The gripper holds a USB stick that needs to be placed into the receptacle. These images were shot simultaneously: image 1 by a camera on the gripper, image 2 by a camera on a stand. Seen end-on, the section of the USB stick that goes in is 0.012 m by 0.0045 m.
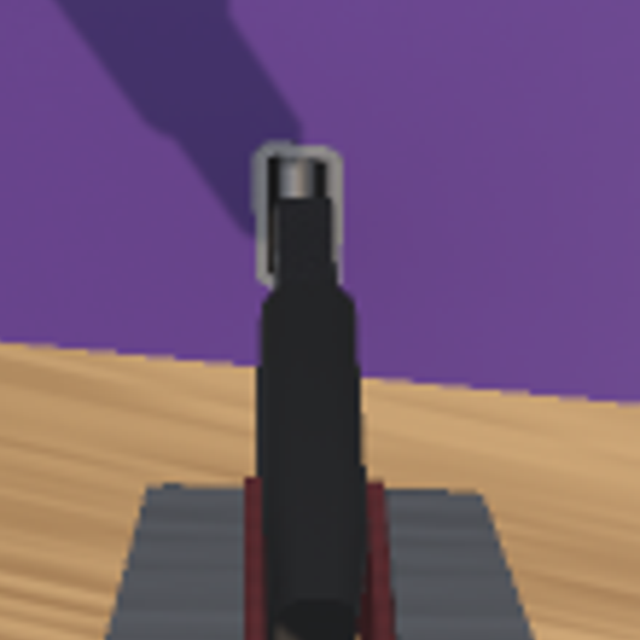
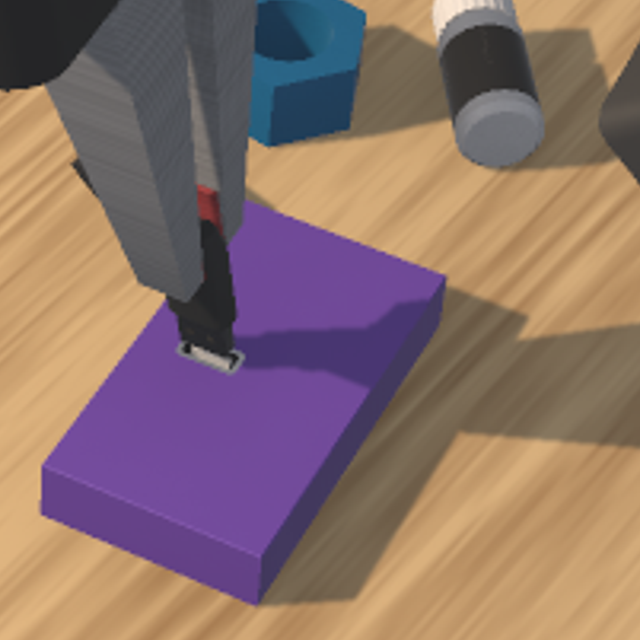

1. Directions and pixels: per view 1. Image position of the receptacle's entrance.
(298, 220)
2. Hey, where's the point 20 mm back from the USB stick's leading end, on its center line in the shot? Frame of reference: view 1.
(306, 425)
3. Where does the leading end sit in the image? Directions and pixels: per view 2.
(207, 343)
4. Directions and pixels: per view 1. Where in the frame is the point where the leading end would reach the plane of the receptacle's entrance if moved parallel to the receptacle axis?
(308, 225)
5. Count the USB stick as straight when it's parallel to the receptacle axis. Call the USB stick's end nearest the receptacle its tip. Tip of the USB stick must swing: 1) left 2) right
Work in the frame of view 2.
1
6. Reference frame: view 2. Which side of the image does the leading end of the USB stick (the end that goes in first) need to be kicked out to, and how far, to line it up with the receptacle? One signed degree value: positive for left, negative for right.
8°
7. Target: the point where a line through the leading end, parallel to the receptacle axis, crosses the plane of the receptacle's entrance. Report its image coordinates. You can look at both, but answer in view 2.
(206, 355)
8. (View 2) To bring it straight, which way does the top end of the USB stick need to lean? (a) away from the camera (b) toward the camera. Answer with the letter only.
a
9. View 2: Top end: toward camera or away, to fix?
away
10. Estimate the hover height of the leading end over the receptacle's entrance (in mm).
4 mm
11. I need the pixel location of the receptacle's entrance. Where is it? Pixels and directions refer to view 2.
(210, 353)
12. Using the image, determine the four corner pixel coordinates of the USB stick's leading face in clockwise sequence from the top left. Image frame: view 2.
(189, 327), (235, 345), (225, 359), (179, 341)
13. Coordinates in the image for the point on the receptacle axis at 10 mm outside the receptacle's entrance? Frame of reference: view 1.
(280, 292)
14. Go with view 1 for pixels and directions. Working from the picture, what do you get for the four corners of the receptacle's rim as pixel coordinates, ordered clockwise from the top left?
(268, 154), (330, 159), (327, 282), (268, 277)
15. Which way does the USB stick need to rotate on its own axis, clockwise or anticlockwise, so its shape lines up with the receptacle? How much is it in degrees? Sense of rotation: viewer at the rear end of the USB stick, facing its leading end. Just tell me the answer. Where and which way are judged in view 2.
Anticlockwise, 3°
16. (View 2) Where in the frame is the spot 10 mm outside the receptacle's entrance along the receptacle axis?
(212, 322)
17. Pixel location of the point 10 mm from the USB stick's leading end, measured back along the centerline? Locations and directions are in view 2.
(203, 316)
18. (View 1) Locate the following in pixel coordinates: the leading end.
(301, 252)
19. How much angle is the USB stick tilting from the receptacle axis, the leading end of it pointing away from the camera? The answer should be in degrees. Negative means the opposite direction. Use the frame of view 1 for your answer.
-3
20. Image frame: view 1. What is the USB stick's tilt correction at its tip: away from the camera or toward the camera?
The tip needs 3° away from the camera.
